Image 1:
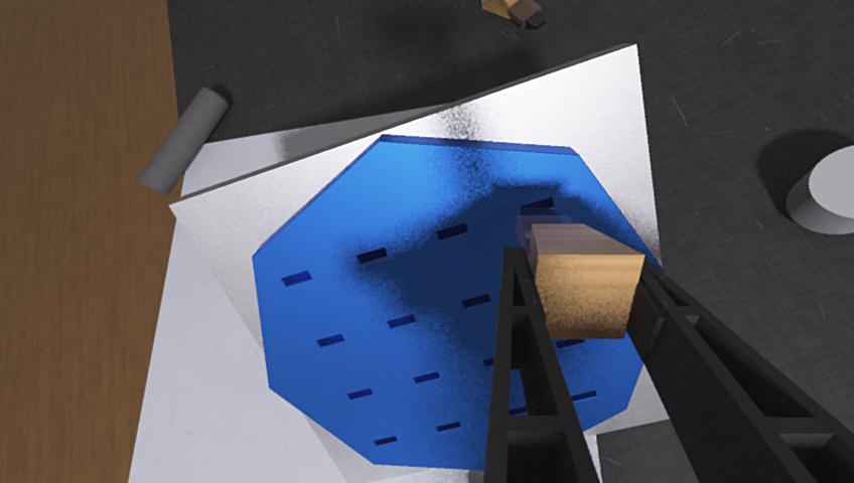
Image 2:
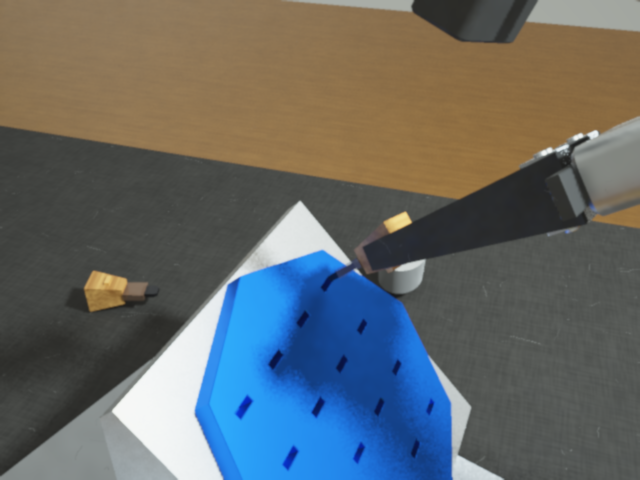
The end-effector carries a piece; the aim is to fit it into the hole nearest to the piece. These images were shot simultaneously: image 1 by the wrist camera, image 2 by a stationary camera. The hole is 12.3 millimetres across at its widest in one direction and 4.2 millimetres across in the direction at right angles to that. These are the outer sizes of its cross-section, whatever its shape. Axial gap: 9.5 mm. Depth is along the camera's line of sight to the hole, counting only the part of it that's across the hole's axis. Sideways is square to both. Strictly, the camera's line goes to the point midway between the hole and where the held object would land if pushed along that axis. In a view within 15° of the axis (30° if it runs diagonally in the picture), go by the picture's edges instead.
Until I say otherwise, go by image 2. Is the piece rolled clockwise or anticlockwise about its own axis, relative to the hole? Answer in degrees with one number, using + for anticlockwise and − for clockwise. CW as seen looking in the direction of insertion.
-18
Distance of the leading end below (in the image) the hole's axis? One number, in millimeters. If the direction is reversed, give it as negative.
-2.0
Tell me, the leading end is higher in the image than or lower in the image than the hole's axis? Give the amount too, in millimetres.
Higher, 2.0 mm
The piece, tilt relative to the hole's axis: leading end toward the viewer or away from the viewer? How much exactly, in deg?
0 degrees
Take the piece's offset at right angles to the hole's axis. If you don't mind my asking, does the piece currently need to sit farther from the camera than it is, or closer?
farther
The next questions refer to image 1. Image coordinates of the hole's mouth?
[537, 206]
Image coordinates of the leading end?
[535, 211]
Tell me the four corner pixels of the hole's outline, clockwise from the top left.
[521, 206], [552, 197], [554, 206], [523, 216]
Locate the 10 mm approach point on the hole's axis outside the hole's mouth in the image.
[543, 216]
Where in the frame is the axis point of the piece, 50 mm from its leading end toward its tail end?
[574, 283]
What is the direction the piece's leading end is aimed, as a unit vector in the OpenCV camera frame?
[0.01, -0.44, 0.90]
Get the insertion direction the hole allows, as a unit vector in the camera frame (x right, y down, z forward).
[0.01, -0.44, 0.90]
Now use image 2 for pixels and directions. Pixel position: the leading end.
[333, 277]
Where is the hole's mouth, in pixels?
[327, 284]
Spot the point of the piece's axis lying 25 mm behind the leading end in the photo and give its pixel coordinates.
[363, 260]
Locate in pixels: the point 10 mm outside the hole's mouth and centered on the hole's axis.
[338, 278]
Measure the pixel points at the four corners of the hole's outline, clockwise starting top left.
[328, 276], [332, 281], [325, 292], [320, 287]
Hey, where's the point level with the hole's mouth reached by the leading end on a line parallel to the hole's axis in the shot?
[322, 282]
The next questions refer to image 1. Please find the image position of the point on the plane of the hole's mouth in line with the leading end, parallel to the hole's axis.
[529, 202]
